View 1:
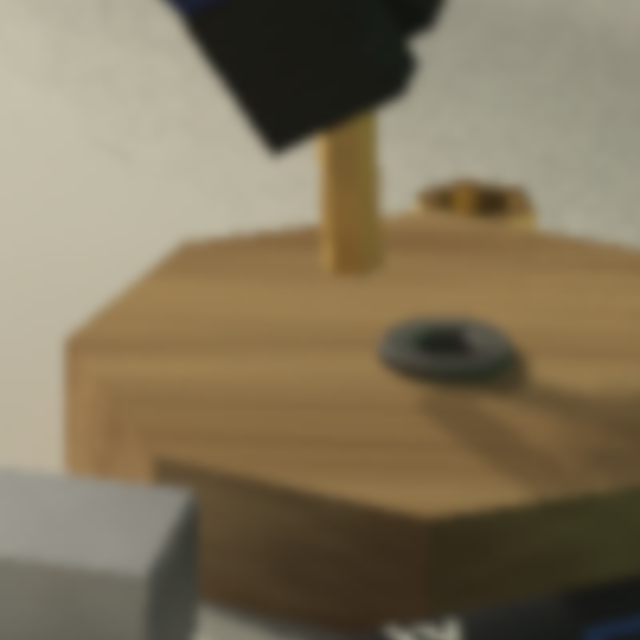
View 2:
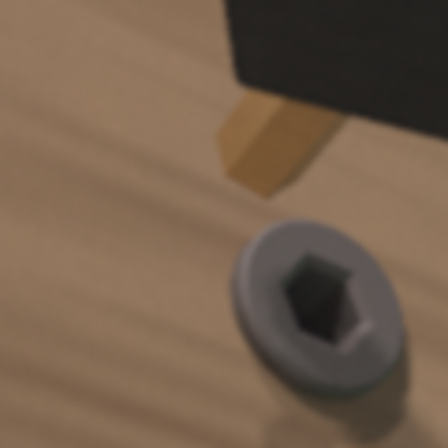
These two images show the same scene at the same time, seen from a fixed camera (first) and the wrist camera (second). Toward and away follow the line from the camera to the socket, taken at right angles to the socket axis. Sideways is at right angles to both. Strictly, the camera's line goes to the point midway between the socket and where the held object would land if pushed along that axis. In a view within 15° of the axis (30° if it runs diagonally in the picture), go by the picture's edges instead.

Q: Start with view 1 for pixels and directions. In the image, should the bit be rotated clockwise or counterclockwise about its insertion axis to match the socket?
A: counterclockwise
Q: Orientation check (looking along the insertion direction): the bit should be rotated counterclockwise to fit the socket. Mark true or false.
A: True
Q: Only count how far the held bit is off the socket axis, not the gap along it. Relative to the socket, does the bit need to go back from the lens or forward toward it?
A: Forward toward the lens, 3.8 mm.
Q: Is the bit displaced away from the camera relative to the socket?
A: Yes
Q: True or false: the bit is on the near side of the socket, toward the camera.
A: False
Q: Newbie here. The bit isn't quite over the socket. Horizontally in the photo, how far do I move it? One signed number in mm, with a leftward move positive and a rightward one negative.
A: -9.8 mm
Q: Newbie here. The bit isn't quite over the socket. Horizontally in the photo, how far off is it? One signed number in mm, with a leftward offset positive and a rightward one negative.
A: +9.8 mm
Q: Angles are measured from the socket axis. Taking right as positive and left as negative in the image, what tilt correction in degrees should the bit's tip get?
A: -4°
